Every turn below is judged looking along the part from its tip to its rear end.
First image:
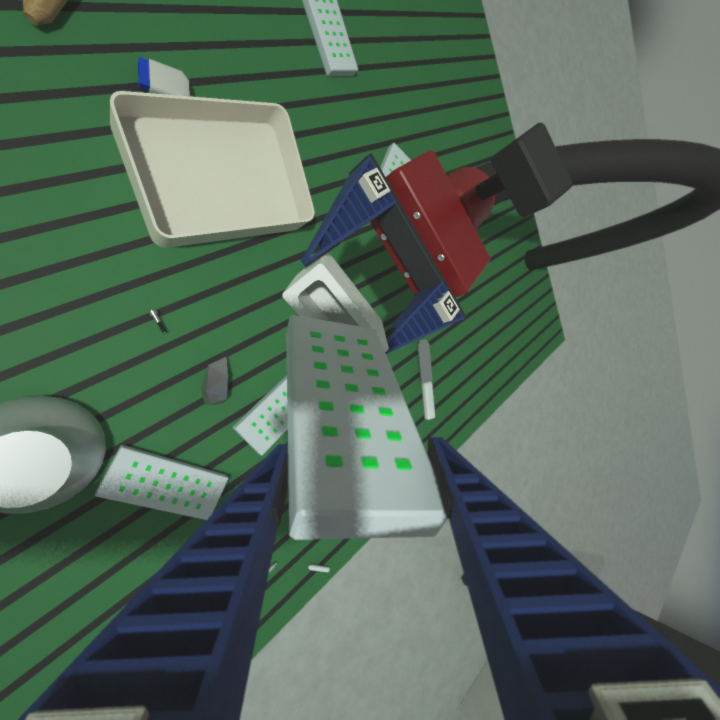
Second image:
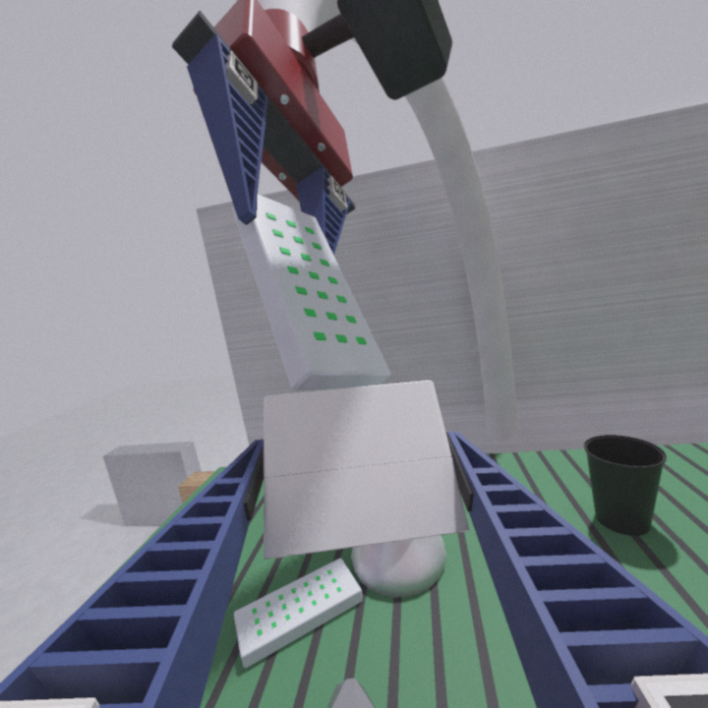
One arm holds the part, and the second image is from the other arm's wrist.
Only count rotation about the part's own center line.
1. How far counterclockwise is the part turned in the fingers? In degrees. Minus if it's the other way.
19
